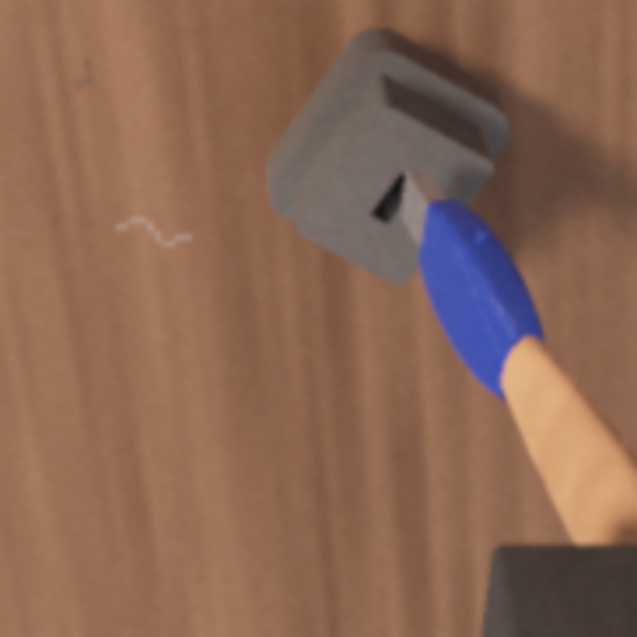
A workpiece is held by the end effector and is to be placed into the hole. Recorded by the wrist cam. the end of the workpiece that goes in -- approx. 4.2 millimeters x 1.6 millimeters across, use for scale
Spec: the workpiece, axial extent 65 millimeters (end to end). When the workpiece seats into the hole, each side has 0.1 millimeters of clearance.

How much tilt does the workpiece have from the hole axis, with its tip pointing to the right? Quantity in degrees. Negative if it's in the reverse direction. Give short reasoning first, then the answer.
Tip at (412, 191)
30 mm back along its center line: (581, 462)
If it were straight, that would be at (462, 415)
The difference has a component of 109.4 px to the right
At about 16.01 px/mm, that's 109.4 / 16.01 = 6.8 mm
Its rear end leans asin(6.8 / 30) = 13° that way, so its tip points to the left
Answer: -13
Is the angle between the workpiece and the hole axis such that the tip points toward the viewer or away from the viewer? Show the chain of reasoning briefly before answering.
Tip at (412, 191)
30 mm back along its center line: (581, 462)
If it were straight, that would be at (462, 415)
The difference has a component of 82.5 px away from the viewer
At about 12.61 px/mm, that's 82.5 / 12.61 = 6.5 mm
Its rear end leans asin(6.5 / 30) = 13° that way, so its tip points toward the viewer
Answer: Toward
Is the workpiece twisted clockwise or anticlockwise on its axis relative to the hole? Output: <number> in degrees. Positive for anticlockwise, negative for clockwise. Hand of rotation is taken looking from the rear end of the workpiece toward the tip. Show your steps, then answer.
Across its tip, its midline runs from (402, 192) to (422, 189)
Matched to the hole, that would run from (404, 188) to (420, 194)
So it's rolled about 29° anticlockwise
Answer: 29
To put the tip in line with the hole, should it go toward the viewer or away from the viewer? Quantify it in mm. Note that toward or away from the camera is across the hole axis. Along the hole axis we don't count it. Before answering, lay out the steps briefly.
Tip at (412, 191), hole at (394, 198)
Gap along the axis ≈ 3.4 mm
Pushed straight in, it lands at (407, 170)
Its miss has a component of 24.9 px toward the viewer
Scale that way ≈ 11.16 px/mm
Offset = 24.9 / 11.16 = 2.2 mm
Answer: 2.2 mm away
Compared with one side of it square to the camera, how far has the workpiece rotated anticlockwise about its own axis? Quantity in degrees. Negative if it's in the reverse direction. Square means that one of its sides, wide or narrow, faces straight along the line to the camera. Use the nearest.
-32
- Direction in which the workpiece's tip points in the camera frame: [-0.22, -0.62, 0.75]
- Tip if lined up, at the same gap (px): (398, 219)
